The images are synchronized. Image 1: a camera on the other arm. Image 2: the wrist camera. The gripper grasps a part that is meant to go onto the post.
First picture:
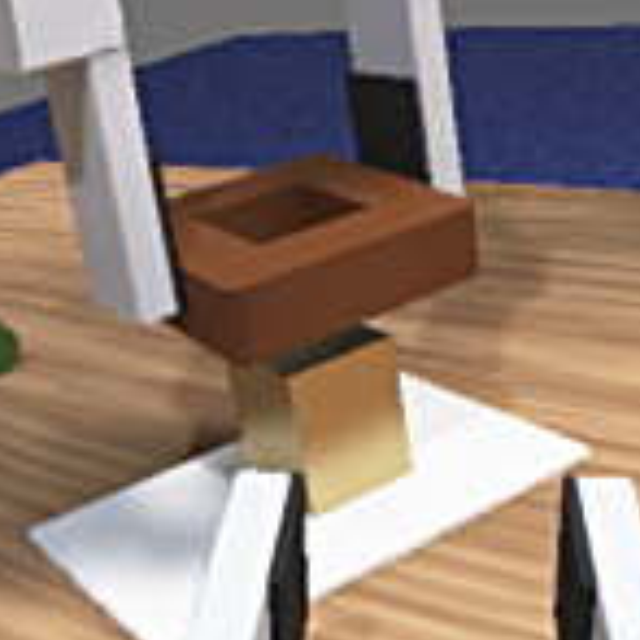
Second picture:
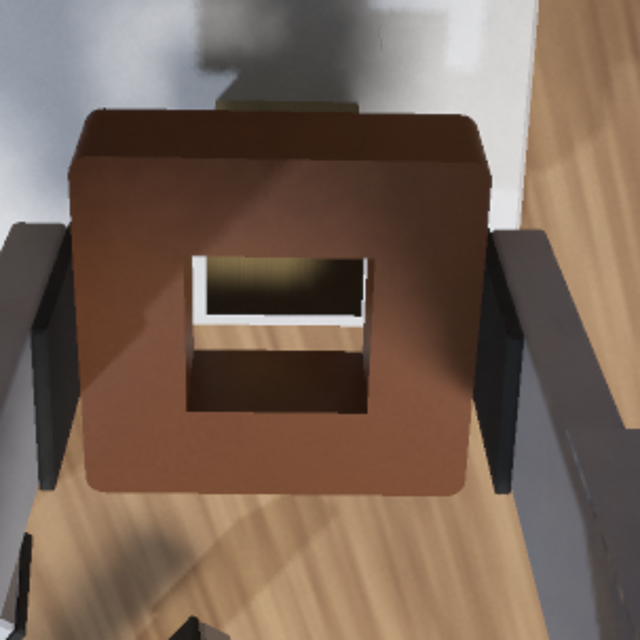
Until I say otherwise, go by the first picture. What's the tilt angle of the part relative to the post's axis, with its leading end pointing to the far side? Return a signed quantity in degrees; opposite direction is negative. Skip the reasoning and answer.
4
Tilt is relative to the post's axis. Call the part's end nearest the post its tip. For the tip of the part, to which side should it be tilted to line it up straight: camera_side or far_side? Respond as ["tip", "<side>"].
["tip", "camera_side"]
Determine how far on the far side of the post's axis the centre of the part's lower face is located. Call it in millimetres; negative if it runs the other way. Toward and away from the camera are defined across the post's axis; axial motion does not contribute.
0.5
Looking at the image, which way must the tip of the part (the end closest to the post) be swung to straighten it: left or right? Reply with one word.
right
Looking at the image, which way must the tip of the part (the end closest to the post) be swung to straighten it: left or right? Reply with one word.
right
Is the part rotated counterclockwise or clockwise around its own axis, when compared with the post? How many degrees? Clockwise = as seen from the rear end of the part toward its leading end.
0 degrees
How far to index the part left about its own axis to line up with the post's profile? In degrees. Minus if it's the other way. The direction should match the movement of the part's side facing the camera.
0
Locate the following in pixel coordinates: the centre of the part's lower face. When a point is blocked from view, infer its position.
(290, 282)
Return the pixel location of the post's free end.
(307, 341)
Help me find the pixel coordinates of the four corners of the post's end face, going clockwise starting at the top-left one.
(223, 348), (324, 309), (393, 335), (288, 378)
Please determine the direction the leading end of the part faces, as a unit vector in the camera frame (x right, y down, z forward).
[0.08, 0.91, 0.41]
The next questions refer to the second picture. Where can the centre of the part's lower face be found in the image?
(279, 278)
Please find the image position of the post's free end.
(285, 245)
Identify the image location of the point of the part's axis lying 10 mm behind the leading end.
(278, 319)
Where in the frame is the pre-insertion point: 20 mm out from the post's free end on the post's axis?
(284, 313)
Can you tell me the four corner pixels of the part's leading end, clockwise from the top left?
(83, 106), (479, 113), (452, 430), (100, 426)
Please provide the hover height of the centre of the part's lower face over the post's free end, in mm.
12.2
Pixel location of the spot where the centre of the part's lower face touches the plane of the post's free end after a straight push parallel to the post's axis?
(280, 239)
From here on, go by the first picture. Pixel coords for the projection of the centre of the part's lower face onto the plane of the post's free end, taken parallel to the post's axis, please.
(300, 342)
